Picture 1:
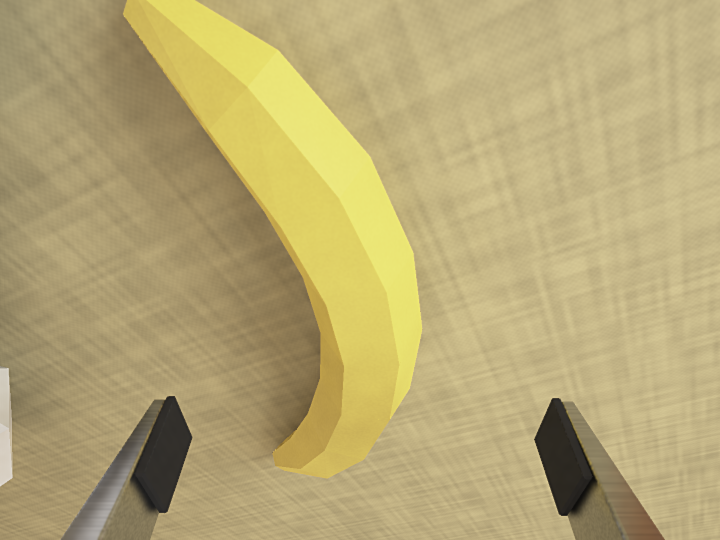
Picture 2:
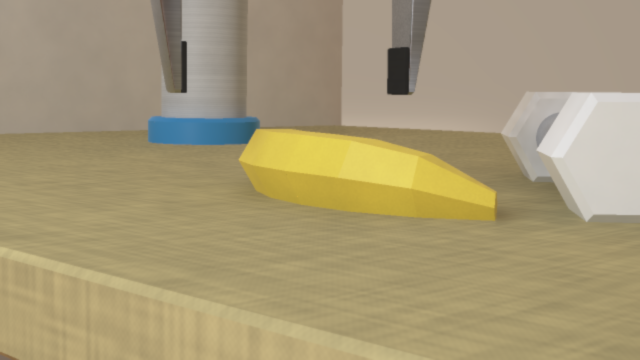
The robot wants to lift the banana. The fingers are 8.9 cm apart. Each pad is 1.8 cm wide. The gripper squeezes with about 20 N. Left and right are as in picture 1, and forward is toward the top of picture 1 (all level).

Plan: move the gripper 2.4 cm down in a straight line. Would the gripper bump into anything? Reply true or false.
false
